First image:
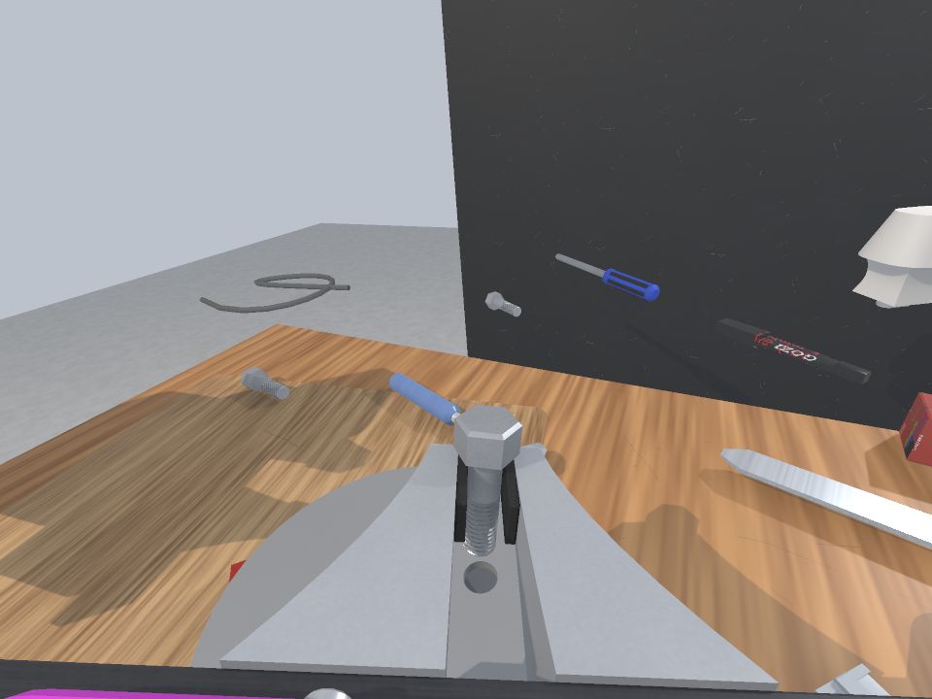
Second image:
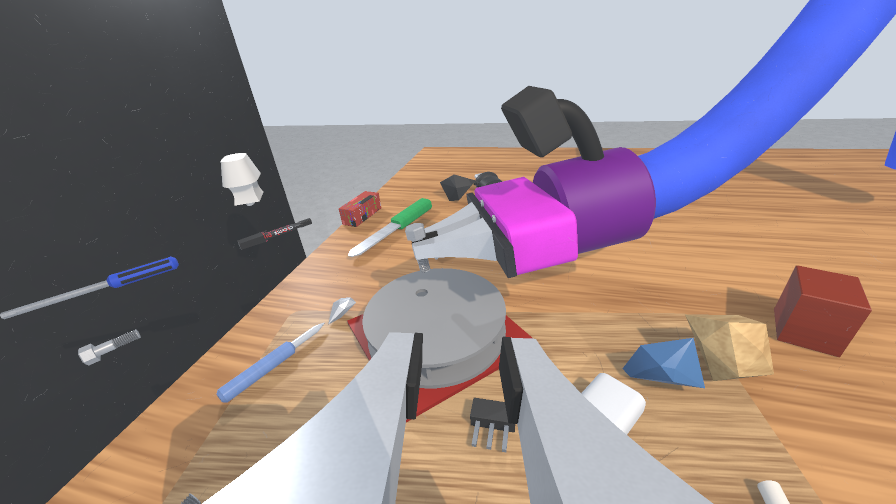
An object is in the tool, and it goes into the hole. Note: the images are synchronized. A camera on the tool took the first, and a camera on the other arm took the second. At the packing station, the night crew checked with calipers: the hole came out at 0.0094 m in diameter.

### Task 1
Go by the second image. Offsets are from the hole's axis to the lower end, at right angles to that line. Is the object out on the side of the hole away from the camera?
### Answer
Yes
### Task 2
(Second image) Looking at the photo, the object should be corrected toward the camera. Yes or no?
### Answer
Yes
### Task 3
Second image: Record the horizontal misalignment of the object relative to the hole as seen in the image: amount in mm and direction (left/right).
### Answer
5 mm right
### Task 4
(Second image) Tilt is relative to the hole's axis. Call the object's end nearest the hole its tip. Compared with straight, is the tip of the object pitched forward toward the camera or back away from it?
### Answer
The tip is pitched forward toward the camera.
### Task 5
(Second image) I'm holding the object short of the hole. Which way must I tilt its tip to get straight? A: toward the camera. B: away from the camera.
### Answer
B
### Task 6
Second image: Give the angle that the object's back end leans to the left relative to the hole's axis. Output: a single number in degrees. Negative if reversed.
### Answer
6
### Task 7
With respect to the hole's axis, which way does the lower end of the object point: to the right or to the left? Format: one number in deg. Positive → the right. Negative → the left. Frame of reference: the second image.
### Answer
6
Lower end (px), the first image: (479, 544)
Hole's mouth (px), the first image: (480, 576)
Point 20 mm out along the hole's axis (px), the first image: (476, 526)
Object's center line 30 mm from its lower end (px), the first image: (487, 438)
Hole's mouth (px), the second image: (421, 292)
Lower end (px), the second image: (425, 269)
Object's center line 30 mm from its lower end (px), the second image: (415, 232)
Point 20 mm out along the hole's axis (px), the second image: (418, 271)
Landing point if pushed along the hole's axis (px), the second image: (428, 291)
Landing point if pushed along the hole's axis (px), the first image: (483, 594)
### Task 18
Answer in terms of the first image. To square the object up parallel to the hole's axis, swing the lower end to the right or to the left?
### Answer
Right
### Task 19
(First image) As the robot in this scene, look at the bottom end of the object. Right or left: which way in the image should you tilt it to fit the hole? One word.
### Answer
right
